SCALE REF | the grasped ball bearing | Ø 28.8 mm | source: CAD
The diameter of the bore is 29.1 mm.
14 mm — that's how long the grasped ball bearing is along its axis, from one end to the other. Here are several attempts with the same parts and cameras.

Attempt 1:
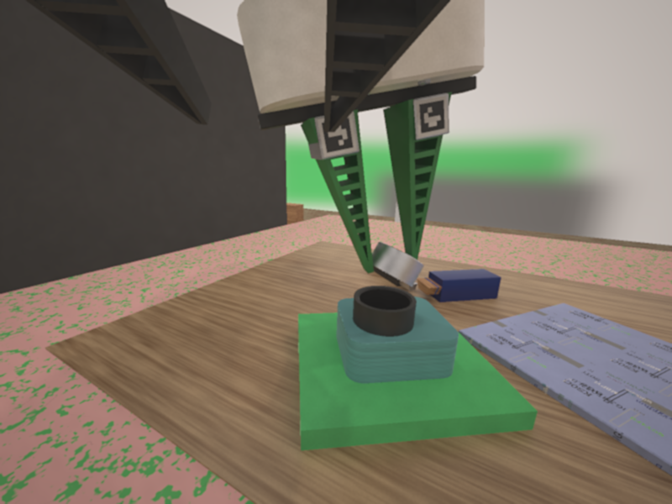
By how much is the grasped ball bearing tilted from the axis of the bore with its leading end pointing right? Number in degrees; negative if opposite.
-24
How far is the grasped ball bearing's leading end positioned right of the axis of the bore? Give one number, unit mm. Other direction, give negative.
1.5
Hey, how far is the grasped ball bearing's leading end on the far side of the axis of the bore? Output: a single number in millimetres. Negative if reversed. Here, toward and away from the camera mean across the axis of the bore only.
2.1
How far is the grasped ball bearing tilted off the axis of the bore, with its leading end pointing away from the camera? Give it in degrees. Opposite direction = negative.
-20
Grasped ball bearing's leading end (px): (389, 274)
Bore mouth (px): (384, 297)
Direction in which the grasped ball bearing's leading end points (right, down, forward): [-0.49, 0.87, 0.02]

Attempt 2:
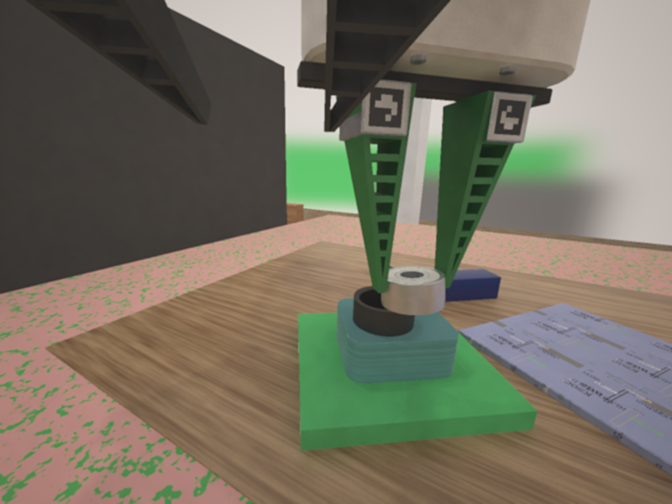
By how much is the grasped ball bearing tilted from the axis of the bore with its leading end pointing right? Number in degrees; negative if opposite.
6
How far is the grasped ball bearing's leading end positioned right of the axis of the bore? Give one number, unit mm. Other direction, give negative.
14.2
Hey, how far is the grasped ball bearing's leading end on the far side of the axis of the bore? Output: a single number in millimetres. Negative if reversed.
-25.5
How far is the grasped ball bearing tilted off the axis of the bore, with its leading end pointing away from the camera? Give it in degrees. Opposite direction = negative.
-2
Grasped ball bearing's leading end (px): (412, 302)
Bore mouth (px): (384, 297)
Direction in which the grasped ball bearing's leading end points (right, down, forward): [0.07, 0.98, 0.21]

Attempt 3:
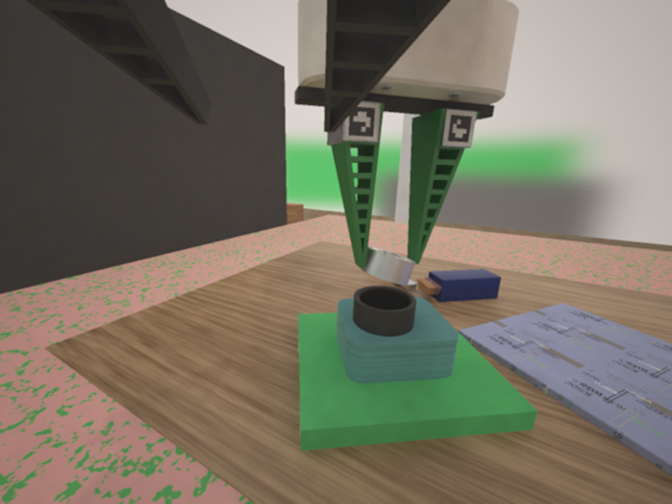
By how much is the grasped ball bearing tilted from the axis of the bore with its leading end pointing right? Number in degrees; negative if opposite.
-14
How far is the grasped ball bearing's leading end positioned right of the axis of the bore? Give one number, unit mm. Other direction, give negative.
-1.6
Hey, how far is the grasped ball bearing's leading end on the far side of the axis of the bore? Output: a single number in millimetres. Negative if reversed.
4.0
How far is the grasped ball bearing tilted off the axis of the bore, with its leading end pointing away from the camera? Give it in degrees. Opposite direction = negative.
-11
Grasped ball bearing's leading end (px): (383, 275)
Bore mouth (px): (384, 297)
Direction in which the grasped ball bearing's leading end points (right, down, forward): [-0.30, 0.95, 0.12]

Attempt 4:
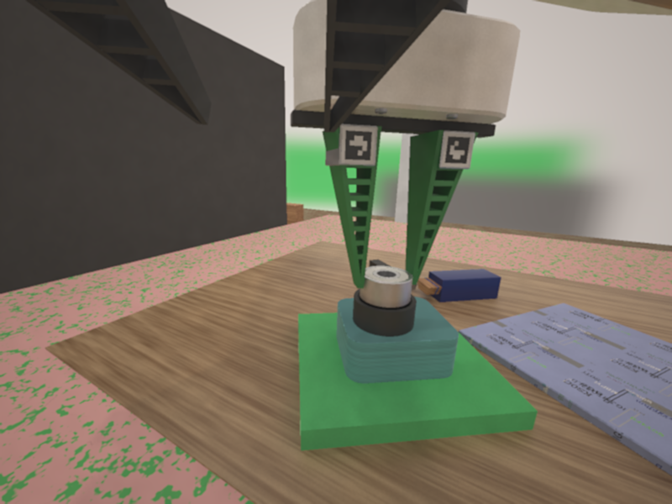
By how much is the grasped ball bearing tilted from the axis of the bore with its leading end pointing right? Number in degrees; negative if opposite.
0
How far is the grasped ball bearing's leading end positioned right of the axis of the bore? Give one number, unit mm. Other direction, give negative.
0.0
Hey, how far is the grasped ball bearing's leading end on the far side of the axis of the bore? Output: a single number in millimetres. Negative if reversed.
0.0
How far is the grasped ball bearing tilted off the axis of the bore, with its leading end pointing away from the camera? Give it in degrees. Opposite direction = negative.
0
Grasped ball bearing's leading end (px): (384, 296)
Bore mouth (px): (384, 297)
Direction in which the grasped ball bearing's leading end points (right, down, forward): [-0.02, 0.96, 0.27]

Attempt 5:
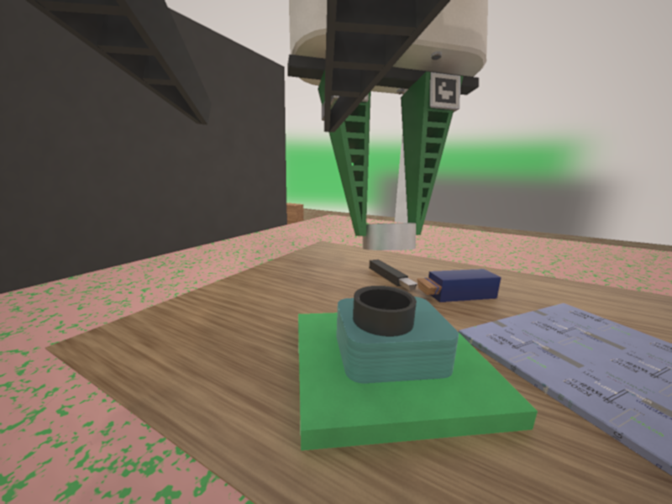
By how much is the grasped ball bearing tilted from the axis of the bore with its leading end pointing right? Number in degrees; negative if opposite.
5
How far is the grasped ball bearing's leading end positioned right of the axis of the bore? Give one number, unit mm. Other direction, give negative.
0.1
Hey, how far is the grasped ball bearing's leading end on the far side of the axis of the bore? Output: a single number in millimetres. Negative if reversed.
0.0
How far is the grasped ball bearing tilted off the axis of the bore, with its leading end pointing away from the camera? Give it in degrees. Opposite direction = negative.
-11
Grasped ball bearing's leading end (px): (388, 248)
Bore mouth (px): (384, 297)
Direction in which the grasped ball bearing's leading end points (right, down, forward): [0.02, 1.00, 0.07]

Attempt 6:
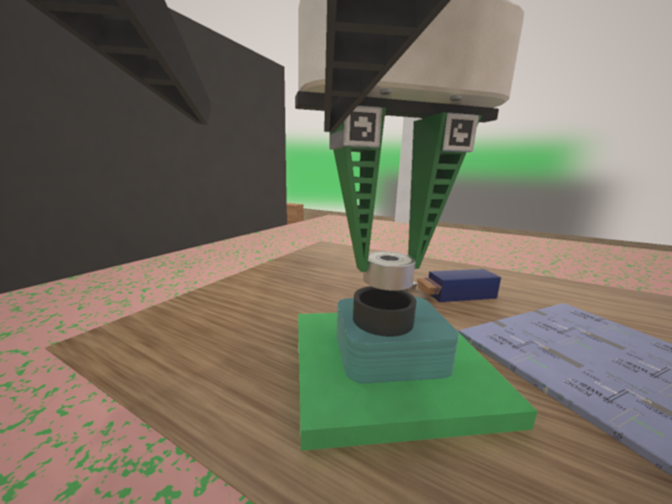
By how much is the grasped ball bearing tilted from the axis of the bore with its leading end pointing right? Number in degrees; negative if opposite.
0
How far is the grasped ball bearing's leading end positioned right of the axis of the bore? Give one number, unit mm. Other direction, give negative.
0.9
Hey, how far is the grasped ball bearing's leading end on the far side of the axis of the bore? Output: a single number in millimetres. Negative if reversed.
4.0
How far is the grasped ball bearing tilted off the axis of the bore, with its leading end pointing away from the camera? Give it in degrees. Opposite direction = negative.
0
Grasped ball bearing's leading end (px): (387, 280)
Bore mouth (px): (384, 297)
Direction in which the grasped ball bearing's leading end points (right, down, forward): [-0.02, 0.96, 0.27]

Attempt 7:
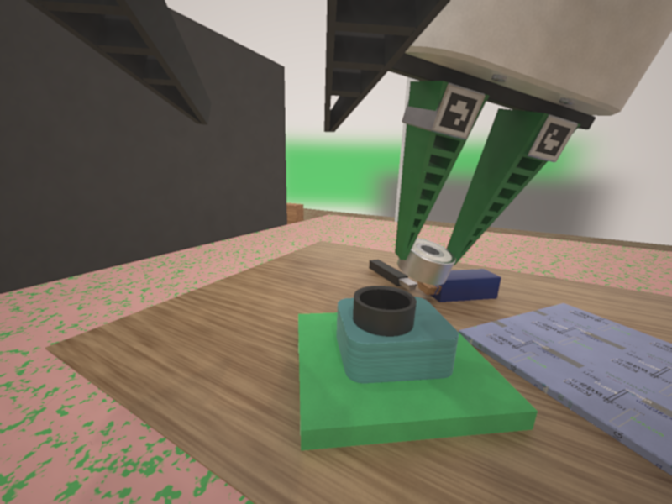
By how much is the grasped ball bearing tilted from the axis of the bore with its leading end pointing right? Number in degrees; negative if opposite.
-14
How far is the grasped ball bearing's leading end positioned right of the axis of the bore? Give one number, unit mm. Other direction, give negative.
18.9
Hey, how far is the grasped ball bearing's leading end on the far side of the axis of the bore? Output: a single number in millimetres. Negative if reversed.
9.6
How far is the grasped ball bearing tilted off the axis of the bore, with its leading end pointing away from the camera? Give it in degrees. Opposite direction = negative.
8
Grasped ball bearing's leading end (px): (421, 270)
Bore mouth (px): (384, 297)
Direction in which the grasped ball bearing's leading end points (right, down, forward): [-0.23, 0.86, 0.45]

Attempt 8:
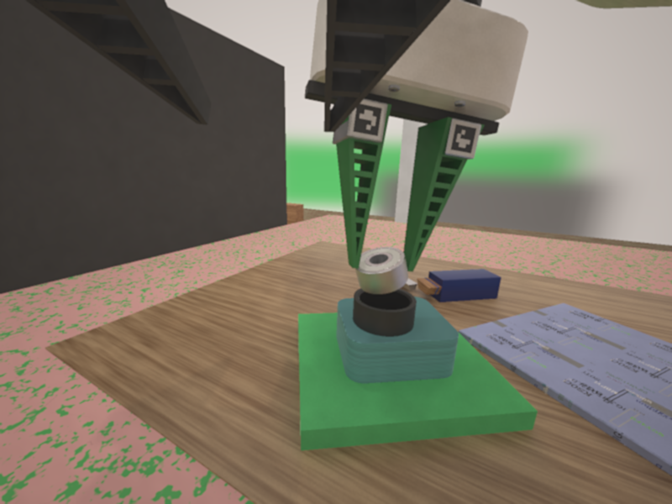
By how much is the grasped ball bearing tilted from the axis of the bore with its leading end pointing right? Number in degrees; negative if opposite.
14
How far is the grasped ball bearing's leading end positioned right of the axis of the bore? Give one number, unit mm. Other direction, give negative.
-1.7
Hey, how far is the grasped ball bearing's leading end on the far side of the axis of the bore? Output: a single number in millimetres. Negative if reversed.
3.4
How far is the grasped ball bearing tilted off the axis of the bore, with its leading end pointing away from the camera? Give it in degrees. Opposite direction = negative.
14
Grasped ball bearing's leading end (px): (383, 278)
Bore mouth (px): (384, 297)
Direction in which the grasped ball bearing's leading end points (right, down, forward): [0.26, 0.87, 0.43]
